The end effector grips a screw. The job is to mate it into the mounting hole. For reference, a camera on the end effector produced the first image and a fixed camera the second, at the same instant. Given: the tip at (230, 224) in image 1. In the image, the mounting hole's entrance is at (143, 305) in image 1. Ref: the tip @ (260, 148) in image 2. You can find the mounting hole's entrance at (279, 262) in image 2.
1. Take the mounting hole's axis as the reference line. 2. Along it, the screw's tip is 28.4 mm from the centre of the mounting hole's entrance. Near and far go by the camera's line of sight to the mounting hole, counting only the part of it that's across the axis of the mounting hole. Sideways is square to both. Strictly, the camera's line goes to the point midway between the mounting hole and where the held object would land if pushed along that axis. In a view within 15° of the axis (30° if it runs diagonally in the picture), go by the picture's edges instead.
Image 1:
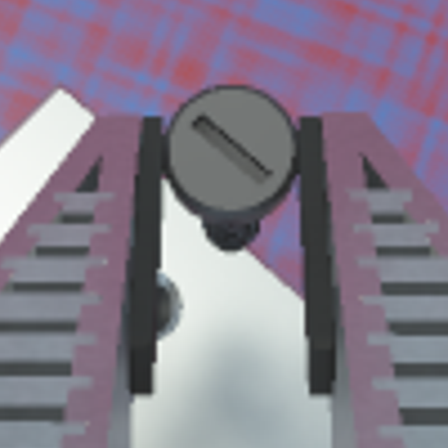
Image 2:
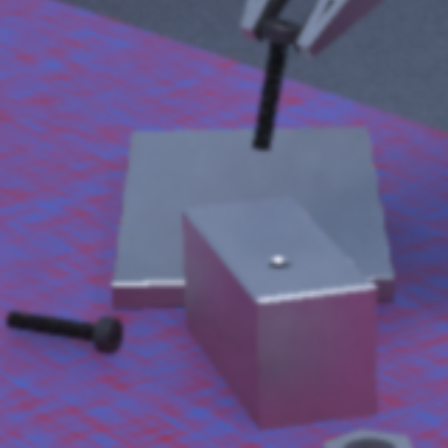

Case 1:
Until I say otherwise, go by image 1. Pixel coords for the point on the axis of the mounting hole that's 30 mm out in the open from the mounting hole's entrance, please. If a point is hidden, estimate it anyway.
(178, 214)

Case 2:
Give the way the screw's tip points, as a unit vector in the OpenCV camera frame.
[0.12, 0.14, 0.98]

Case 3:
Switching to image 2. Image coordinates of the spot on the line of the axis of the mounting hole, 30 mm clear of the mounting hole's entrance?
(276, 145)

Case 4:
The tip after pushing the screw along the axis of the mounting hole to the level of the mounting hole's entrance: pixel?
(263, 259)

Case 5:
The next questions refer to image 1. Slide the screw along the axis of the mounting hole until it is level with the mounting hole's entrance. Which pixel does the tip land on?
(190, 308)

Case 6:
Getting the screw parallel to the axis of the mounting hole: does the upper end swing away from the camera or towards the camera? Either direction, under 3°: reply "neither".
Away

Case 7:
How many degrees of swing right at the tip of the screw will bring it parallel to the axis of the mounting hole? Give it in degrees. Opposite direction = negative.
-4

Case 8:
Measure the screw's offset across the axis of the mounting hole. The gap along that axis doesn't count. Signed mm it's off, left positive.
-4 mm
